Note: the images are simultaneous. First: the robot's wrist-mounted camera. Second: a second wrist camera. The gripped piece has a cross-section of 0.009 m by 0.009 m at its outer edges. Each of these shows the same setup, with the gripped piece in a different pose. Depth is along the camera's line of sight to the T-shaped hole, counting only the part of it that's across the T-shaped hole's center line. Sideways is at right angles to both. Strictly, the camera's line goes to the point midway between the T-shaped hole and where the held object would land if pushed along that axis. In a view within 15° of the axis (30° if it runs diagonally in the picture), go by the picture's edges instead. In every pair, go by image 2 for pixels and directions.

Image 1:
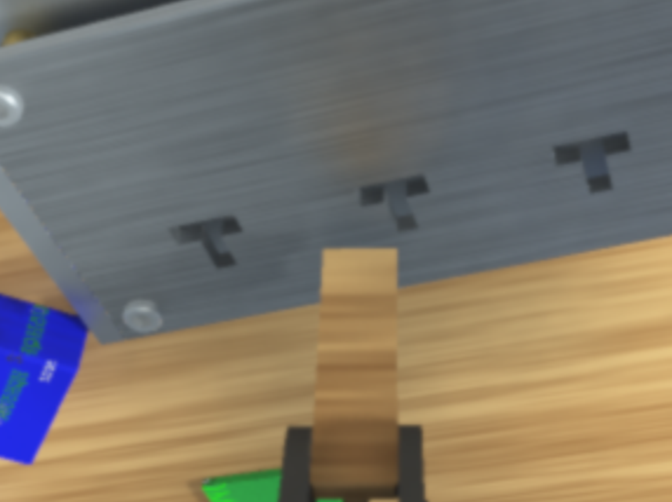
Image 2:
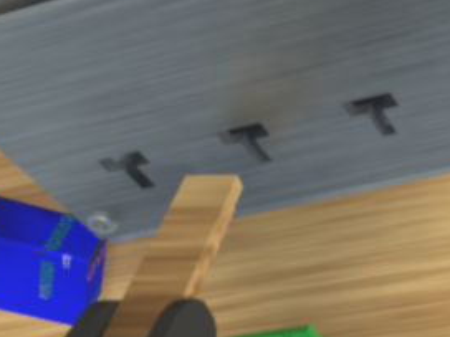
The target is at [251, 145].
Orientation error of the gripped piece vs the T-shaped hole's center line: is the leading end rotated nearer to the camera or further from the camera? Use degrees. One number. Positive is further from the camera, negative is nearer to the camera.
0

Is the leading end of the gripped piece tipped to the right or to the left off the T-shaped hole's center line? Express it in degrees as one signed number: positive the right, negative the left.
0
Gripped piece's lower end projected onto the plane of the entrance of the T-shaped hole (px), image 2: [233, 162]
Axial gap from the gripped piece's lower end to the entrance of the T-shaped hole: 0.0069 m

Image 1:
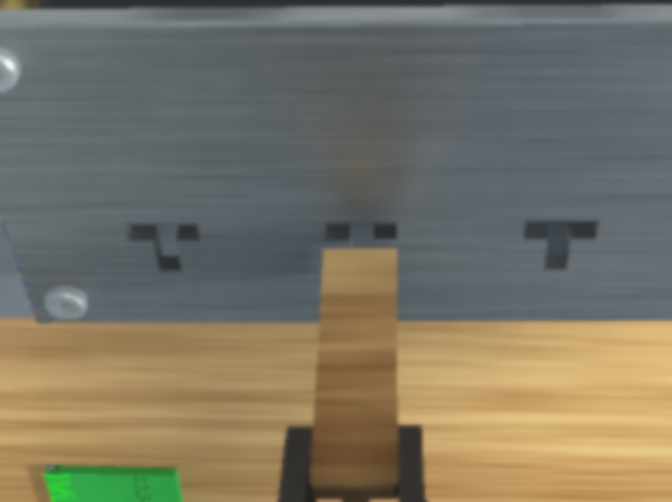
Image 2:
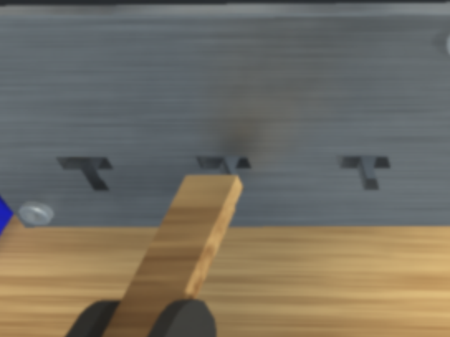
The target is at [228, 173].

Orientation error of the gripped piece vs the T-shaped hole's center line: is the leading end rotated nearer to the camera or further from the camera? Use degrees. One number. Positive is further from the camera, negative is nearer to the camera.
0

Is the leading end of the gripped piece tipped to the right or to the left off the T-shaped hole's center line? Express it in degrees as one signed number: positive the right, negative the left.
0
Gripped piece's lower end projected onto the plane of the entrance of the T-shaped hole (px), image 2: [228, 173]
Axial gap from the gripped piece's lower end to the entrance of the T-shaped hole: 0.0042 m

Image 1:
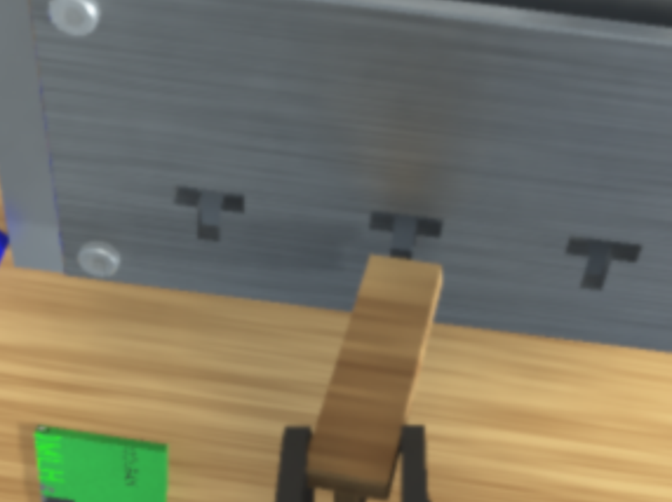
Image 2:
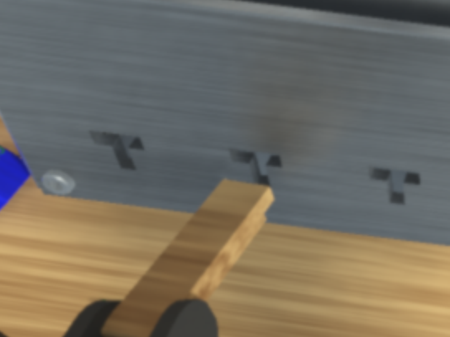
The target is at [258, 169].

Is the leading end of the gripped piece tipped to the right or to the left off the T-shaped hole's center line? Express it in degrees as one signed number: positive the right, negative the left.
7
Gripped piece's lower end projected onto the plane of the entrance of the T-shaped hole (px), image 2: [265, 178]
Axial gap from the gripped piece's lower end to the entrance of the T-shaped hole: 0.0054 m

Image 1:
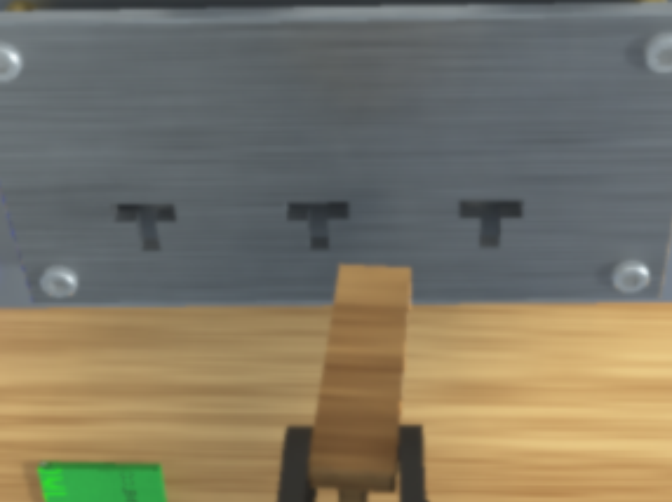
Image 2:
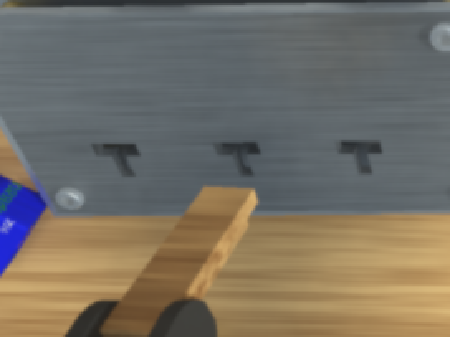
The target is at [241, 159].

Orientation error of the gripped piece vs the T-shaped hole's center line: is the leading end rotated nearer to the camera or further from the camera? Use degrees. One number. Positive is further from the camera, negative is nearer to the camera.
1

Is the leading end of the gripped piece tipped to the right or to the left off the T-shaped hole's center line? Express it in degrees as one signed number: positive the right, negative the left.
5
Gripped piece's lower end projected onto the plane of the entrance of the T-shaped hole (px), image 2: [274, 130]
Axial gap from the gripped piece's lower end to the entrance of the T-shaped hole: 0.0212 m

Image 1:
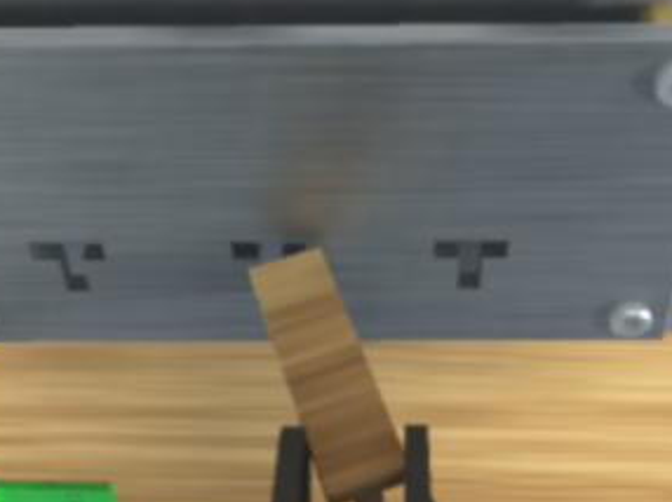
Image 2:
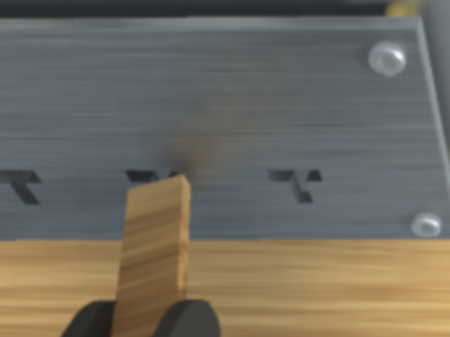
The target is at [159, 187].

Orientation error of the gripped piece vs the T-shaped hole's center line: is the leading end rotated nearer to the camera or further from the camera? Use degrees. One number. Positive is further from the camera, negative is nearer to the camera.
12

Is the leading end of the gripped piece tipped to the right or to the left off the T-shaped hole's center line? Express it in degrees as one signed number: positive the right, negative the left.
-15
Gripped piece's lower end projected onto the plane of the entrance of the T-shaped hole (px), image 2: [172, 186]
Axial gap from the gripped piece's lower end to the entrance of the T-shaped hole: 0.0025 m
